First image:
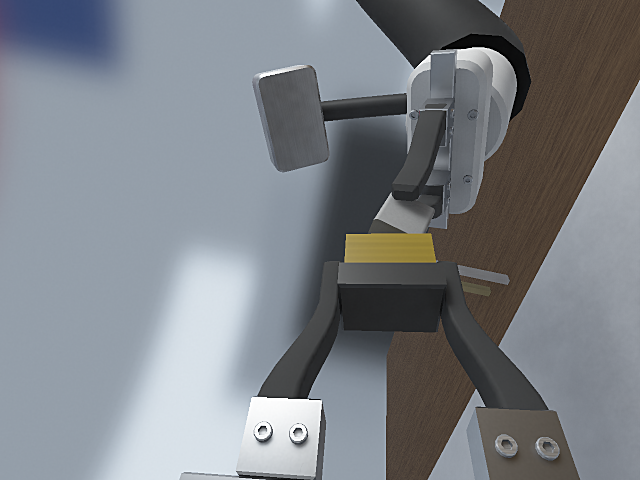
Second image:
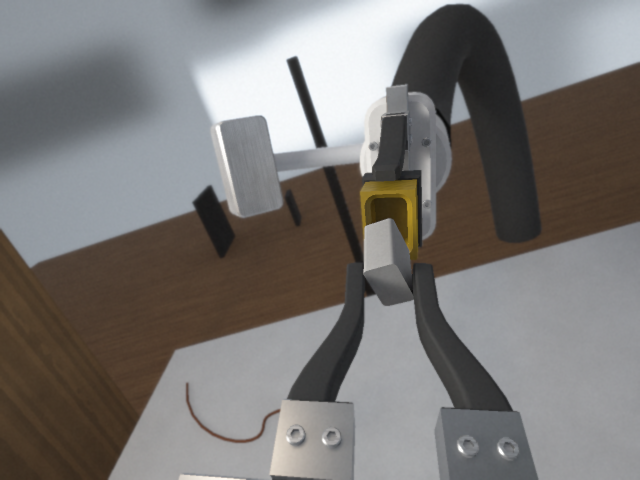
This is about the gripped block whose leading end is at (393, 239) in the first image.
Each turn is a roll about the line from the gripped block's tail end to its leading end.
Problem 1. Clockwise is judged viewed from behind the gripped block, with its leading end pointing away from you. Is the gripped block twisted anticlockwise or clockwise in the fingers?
Anticlockwise
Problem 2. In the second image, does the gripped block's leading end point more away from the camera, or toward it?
Away
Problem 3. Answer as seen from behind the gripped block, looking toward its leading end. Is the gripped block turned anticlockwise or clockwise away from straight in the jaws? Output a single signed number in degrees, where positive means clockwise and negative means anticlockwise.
-23
